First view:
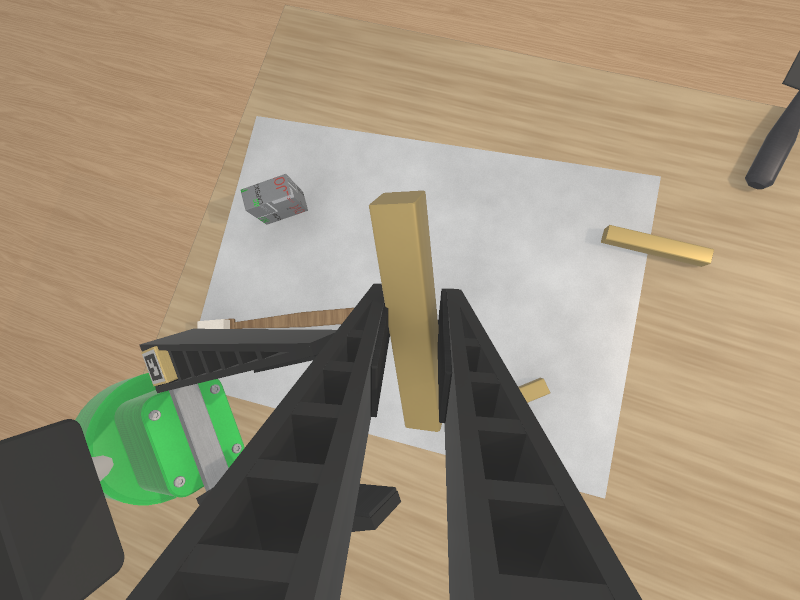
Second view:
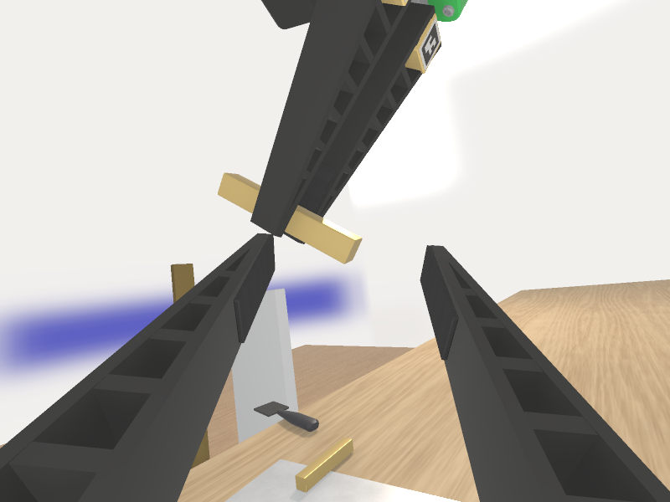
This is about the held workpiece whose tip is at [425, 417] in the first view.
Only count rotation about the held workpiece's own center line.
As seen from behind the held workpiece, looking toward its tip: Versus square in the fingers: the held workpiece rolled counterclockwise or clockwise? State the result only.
clockwise
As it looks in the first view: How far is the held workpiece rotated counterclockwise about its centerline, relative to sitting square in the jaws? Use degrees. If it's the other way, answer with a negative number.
-13
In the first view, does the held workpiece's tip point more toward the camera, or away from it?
away
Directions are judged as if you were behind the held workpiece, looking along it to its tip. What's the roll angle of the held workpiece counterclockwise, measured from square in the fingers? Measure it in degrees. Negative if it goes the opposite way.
-13
